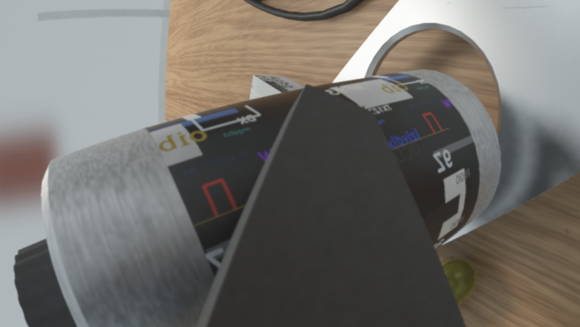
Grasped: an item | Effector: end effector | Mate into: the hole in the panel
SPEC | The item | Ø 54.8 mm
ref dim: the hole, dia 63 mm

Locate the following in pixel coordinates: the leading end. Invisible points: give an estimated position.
[430, 150]
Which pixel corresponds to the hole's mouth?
[419, 109]
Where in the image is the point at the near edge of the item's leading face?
[497, 155]
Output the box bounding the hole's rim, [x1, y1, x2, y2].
[362, 28, 495, 193]
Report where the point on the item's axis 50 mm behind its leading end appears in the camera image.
[312, 200]
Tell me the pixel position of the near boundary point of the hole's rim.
[495, 108]
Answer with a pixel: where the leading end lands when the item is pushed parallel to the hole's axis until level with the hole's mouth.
[442, 149]
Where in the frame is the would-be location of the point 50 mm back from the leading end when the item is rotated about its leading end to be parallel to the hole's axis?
[308, 159]
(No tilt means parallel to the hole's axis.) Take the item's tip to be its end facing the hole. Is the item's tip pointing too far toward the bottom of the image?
No
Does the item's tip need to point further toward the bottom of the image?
Yes
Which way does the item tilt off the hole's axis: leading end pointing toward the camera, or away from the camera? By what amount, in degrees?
Toward, 0.8°
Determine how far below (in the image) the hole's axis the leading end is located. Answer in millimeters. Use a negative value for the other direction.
14.3
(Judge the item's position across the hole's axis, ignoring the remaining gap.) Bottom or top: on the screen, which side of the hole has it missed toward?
bottom
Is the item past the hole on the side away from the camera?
No
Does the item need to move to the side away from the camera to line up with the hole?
Yes
